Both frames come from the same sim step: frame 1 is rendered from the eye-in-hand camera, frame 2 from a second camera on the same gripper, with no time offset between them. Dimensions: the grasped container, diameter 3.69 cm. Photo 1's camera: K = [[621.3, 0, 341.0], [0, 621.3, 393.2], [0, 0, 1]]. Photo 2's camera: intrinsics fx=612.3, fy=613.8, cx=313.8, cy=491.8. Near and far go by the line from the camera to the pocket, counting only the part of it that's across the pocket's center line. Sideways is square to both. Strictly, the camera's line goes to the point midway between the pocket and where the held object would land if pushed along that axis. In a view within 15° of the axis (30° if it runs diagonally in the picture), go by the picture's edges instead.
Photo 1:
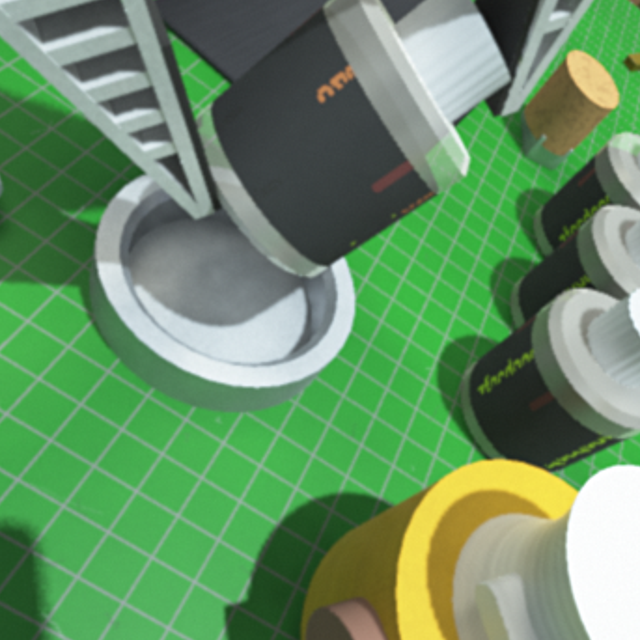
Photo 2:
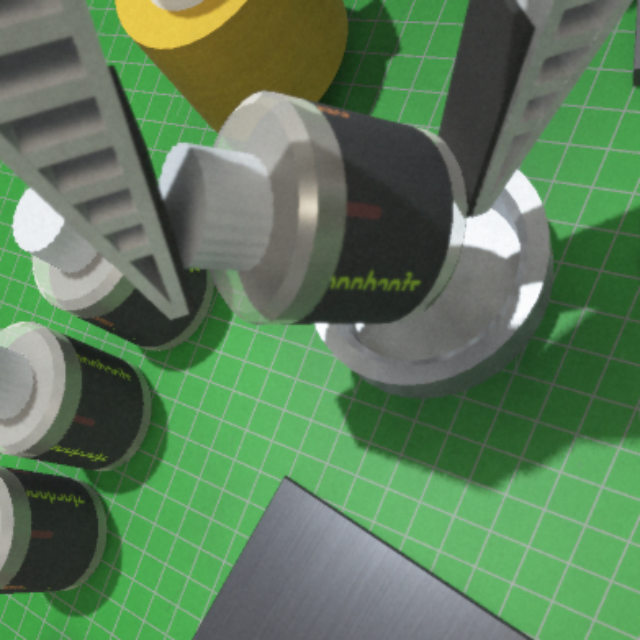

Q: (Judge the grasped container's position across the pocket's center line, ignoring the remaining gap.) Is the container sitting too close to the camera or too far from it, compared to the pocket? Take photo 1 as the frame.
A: Too far

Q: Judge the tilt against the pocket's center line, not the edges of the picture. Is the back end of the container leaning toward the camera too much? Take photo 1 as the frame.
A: No

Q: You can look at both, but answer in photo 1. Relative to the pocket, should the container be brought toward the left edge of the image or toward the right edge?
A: It should be brought toward the right edge.

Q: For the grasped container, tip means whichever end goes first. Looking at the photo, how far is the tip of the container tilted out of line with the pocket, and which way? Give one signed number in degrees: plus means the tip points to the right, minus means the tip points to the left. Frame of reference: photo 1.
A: -25.3°

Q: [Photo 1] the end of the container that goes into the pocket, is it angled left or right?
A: left
